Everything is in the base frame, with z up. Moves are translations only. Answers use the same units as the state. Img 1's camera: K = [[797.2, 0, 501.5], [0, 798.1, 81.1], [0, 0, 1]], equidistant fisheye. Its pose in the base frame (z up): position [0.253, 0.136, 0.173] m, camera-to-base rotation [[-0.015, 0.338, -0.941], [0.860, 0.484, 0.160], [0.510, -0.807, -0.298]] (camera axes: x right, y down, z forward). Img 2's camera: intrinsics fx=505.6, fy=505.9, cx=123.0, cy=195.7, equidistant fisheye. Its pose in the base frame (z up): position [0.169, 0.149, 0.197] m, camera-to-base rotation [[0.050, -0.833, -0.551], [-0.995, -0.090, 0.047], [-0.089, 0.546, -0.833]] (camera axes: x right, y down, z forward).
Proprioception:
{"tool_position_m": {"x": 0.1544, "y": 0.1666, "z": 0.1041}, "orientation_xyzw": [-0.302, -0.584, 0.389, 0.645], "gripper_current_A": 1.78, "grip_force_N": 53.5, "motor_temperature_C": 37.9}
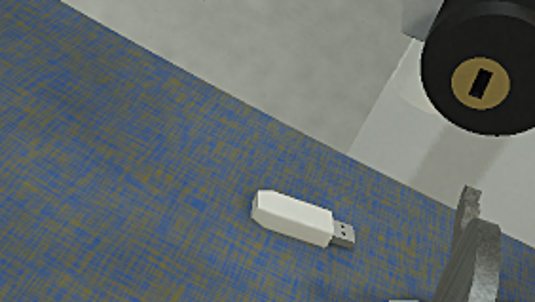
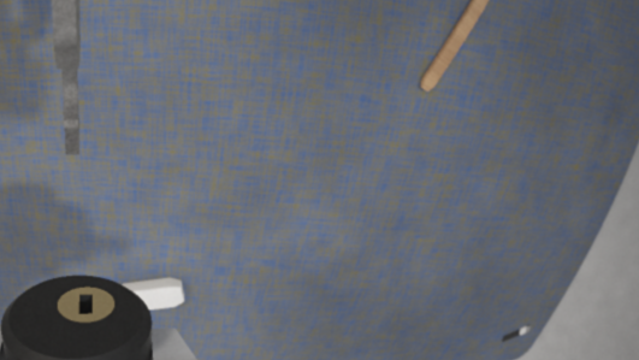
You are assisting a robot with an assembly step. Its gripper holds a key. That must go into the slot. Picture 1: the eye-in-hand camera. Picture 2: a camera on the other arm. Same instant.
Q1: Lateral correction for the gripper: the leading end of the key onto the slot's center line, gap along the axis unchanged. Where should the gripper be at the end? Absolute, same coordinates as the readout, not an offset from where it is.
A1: {"x": 0.1550, "y": 0.1648, "z": 0.1077}
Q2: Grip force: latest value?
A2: 53.5 N
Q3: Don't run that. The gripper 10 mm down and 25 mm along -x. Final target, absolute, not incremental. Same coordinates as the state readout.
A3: {"x": 0.1294, "y": 0.1666, "z": 0.0941}
